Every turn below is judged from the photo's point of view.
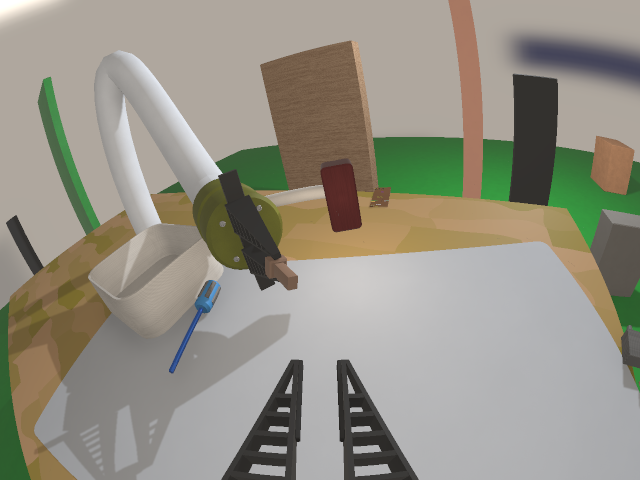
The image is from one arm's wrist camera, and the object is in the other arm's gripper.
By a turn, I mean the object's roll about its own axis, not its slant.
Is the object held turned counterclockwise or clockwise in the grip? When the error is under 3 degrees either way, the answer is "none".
Clockwise
